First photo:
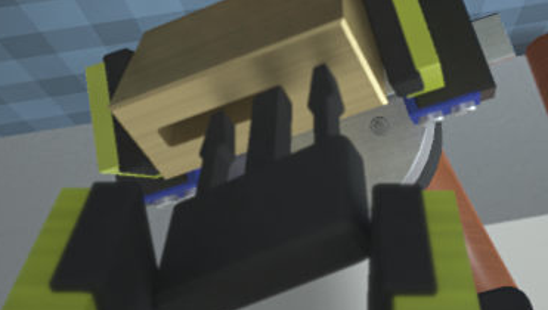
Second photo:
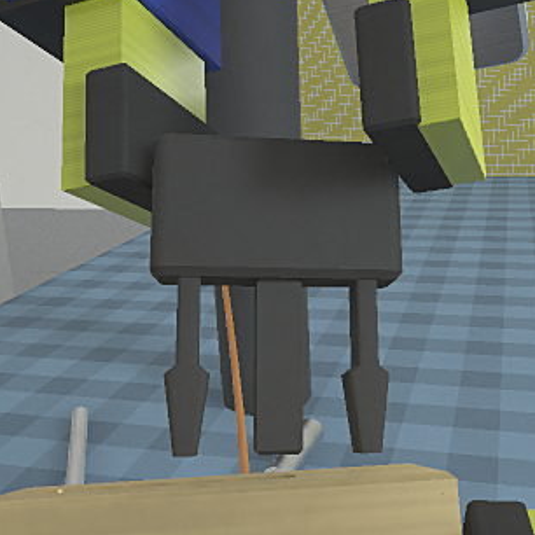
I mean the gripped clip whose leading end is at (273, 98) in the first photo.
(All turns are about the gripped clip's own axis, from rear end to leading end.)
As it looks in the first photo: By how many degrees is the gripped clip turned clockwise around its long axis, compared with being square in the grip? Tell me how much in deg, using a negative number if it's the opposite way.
-28

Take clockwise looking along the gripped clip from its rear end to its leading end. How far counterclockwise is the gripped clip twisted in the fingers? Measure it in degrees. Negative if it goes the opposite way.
28

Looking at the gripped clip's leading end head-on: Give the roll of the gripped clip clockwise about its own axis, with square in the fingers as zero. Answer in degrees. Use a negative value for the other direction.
28

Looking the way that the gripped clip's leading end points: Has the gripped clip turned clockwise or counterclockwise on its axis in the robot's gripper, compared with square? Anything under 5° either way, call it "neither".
Counterclockwise
